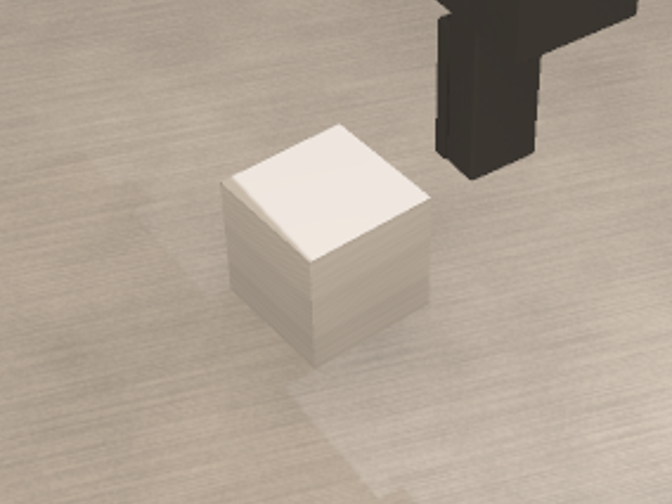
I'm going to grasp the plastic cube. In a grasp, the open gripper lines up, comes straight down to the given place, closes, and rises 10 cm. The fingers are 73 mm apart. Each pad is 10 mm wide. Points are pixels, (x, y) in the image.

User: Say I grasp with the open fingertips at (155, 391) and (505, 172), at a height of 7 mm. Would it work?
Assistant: Yes
